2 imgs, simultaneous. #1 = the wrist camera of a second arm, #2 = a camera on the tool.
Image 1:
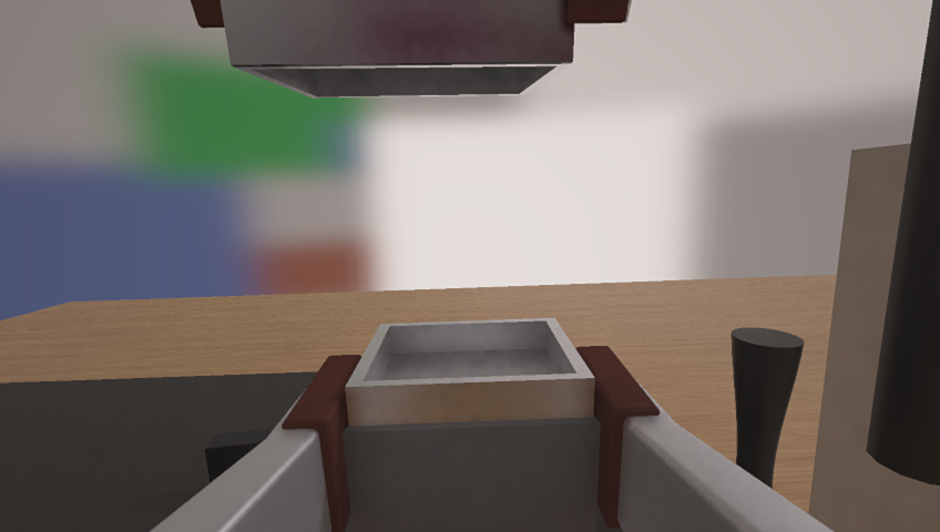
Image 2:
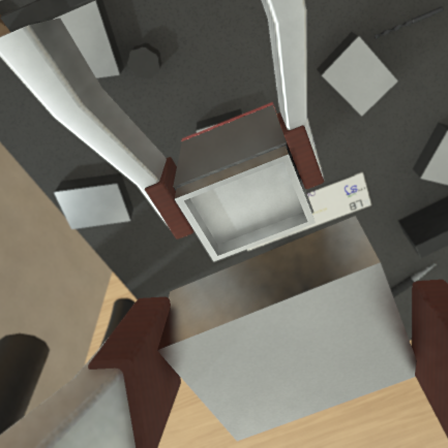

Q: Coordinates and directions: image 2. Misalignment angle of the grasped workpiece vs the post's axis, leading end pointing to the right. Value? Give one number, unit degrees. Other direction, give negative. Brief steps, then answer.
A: Leading end at [289, 305]
20 mm back along its center line: [299, 362]
If it were straight, that would be at [301, 365]
The difference has a component of 2.0 px to the left
At about 4.02 px/mm, that's 2.0 / 4.02 = 0.5 mm
Its back end leans asin(0.5 / 20) = 1° that way, so its leading end points to the right
=> 1

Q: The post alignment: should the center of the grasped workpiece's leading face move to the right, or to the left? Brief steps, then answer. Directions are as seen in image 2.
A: Leading end at [289, 305], post at [248, 211]
Gap along the axis ≈ 58.7 mm
Pushed straight on, it lands at [268, 201]
Its miss has a component of 21.1 px to the right
Scale that way ≈ 2.38 px/mm
Offset = 21.1 / 2.38 = 8.9 mm
=> Left

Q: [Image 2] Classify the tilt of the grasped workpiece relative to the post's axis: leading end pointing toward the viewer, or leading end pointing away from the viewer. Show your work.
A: Leading end at [289, 305]
20 mm back along its center line: [299, 362]
If it were straight, that would be at [301, 365]
The difference has a component of 3.1 px toward the viewer
At about 2.49 px/mm, that's 3.1 / 2.49 = 1.2 mm
Its back end leans asin(1.2 / 20) = 3° that way, so its leading end points away from the viewer
=> Away

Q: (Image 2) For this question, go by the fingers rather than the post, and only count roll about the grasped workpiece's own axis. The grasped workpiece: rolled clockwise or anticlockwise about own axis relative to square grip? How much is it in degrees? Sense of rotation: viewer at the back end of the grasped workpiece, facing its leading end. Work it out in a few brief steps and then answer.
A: Across its leading end, its midline runs from [206, 338] to [376, 271]
Square in the fingers, that would run from [196, 316] to [379, 294]
So it's rolled about 19° anticlockwise
=> Anticlockwise, 19°

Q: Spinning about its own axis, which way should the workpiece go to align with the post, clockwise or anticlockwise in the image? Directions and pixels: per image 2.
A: It should go clockwise.

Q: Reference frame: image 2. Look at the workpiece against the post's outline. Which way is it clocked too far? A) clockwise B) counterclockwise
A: B

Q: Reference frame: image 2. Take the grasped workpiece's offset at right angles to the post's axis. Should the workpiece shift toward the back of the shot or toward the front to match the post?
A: Toward the back

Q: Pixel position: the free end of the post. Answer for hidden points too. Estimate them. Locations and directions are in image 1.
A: [468, 346]

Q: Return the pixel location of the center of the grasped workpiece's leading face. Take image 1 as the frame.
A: [414, 84]

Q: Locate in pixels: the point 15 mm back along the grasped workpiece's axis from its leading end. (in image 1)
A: [410, 2]

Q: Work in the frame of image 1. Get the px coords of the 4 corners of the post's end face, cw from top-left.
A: [380, 323], [554, 317], [594, 377], [345, 387]

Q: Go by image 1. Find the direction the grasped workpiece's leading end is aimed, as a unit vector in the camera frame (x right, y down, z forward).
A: [0.02, 0.96, 0.27]

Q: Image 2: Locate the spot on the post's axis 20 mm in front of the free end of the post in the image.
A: [251, 240]

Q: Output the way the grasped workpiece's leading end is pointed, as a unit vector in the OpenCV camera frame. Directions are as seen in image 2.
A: [-0.11, -0.47, 0.88]

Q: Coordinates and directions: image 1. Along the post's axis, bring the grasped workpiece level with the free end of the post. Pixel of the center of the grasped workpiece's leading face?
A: [428, 349]
